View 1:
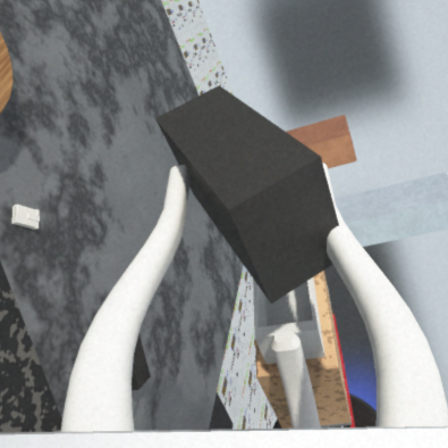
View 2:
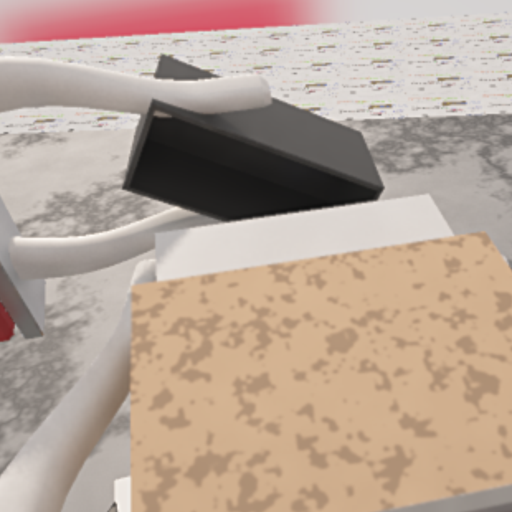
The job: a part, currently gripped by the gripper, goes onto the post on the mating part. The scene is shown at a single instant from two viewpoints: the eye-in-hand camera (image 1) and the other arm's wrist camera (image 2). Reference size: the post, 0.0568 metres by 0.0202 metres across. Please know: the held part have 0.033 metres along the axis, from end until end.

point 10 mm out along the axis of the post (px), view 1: [274, 243]
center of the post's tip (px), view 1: [279, 260]
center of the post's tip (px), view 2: [297, 251]
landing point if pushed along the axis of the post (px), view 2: [275, 261]
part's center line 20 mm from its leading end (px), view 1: [238, 171]
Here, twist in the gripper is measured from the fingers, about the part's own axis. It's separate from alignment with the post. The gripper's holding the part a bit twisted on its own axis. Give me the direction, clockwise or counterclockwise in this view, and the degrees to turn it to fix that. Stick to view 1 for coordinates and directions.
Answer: Clockwise, 25.9°
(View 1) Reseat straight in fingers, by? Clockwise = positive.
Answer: +25.9°
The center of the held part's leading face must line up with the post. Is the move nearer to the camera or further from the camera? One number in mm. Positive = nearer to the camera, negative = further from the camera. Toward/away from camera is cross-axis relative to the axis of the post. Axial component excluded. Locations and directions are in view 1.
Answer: -4.5
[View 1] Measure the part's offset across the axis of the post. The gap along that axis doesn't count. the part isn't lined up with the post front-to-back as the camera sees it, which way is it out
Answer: forward, toward the camera
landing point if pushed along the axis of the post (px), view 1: [275, 272]
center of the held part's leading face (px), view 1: [258, 220]
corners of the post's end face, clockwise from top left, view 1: [251, 208], [299, 200], [318, 329], [254, 337]
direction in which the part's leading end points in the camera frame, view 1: [0.31, 0.77, 0.55]
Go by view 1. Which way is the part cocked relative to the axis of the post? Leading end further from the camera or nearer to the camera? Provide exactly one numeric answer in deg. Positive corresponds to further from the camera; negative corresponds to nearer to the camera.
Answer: -5.6
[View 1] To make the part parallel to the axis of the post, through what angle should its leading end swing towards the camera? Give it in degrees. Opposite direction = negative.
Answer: -5.6
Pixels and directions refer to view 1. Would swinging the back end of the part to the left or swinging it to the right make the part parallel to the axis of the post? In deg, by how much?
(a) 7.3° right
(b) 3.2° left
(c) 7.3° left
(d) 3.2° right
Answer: d
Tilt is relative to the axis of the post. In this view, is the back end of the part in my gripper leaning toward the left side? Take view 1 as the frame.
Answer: Yes
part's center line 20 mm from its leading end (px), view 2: [252, 152]
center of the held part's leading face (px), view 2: [256, 189]
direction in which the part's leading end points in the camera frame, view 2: [0.11, 0.59, -0.80]
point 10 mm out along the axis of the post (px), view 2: [289, 223]
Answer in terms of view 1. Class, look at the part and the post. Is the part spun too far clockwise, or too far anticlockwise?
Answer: anticlockwise
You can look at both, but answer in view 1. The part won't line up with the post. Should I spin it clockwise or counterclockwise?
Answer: Spin it 27.2° clockwise.
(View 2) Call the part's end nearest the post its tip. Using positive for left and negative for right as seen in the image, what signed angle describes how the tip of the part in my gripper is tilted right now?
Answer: 4.1°
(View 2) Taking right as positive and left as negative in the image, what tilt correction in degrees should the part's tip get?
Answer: 4.1°
